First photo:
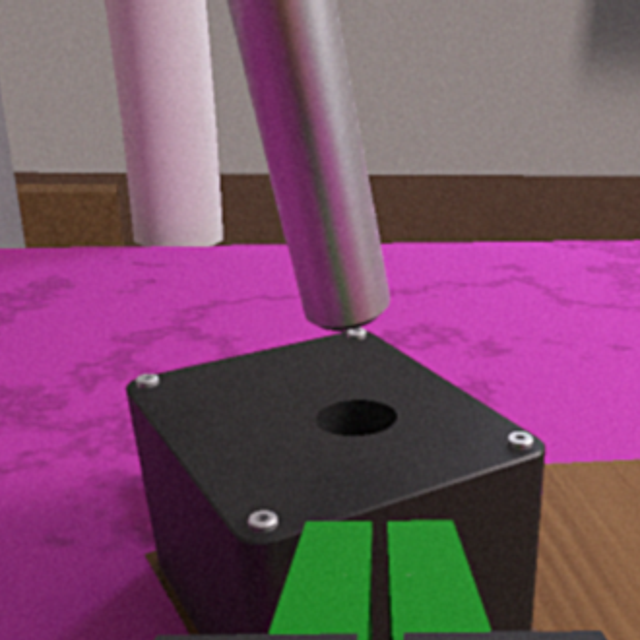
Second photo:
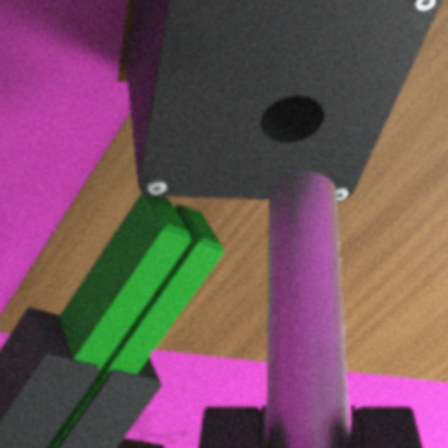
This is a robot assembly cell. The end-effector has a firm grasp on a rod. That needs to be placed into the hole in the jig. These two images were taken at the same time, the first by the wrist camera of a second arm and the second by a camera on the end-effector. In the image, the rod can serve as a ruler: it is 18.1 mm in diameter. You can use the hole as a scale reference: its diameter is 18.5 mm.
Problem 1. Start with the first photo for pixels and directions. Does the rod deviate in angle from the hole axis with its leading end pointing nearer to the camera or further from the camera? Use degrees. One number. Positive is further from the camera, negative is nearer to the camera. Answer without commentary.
5
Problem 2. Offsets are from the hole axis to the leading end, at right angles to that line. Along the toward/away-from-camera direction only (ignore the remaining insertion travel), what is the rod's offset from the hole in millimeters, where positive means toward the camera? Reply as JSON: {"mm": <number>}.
{"mm": 2.0}
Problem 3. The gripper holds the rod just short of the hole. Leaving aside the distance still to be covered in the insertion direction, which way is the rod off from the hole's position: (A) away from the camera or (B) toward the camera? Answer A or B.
B
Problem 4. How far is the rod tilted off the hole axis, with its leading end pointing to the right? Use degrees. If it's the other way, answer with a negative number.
9
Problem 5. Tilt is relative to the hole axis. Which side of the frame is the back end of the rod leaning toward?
Left
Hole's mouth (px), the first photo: (356, 417)
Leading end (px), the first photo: (349, 315)
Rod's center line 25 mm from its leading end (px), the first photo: (323, 197)
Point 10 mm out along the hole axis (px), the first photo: (354, 376)
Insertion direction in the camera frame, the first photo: [0.02, 0.87, 0.50]
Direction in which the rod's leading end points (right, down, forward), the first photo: [0.16, 0.80, 0.57]
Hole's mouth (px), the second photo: (292, 119)
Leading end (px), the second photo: (302, 189)
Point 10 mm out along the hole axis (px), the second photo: (298, 145)
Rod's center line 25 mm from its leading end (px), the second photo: (304, 263)
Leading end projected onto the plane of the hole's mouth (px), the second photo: (286, 123)
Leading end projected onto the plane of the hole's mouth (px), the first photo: (354, 421)
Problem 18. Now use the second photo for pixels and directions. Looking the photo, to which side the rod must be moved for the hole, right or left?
Right
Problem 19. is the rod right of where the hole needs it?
no
